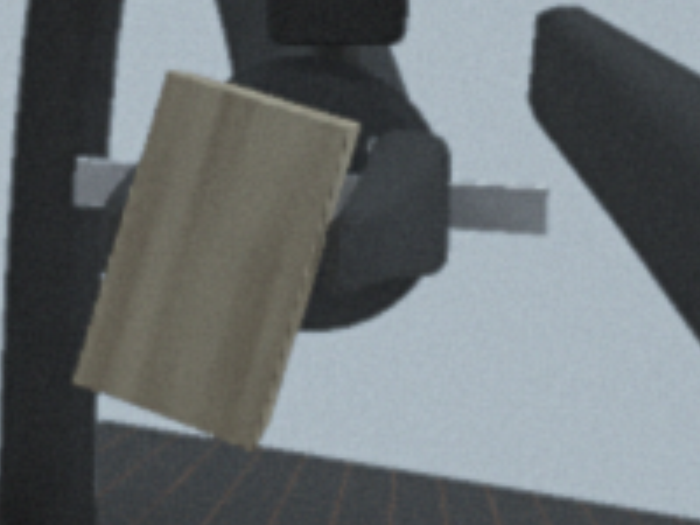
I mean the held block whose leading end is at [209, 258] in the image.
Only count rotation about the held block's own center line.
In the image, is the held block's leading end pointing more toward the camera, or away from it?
Toward
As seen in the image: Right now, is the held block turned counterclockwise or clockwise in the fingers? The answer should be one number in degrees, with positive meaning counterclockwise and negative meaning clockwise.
-15
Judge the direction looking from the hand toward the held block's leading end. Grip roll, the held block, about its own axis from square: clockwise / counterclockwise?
Counterclockwise
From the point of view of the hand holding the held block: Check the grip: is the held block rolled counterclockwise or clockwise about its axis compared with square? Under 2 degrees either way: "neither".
Counterclockwise
